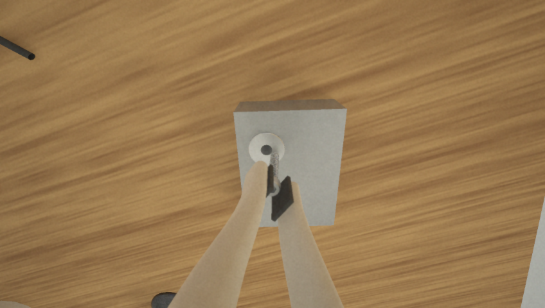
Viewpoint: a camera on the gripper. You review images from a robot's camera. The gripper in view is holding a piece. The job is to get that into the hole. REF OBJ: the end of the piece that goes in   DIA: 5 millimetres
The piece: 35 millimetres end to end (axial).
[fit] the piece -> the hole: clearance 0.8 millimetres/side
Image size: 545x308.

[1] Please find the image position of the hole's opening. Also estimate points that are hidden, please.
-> [266, 150]

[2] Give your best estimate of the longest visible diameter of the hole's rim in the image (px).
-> 12 px

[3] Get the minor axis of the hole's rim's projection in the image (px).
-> 11 px

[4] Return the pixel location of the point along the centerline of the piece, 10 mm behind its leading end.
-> [274, 163]

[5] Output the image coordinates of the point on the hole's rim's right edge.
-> [272, 150]

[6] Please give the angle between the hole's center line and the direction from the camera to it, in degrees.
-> 24.1°

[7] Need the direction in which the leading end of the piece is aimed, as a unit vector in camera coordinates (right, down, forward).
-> [0.05, -0.39, 0.92]

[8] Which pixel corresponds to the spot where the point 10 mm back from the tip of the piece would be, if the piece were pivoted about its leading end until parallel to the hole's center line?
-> [275, 164]

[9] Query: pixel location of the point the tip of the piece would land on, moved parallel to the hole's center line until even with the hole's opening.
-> [274, 155]

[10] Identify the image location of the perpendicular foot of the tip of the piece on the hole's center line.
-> [266, 150]

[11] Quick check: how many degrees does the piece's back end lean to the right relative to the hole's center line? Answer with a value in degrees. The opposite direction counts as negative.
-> -3.2

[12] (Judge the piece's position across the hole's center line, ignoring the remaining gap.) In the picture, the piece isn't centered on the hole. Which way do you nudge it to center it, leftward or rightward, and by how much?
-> Leftward, 5 mm

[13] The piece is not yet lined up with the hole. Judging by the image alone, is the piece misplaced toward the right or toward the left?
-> Toward the right

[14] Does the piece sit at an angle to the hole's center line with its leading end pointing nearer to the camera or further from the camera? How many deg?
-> further, 2.2°

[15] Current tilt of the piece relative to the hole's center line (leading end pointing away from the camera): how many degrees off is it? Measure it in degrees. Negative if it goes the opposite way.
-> +2.2

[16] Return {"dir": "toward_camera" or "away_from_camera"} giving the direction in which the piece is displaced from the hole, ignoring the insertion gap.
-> {"dir": "away_from_camera"}

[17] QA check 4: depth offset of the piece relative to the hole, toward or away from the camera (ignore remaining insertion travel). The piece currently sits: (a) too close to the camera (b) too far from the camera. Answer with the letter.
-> b
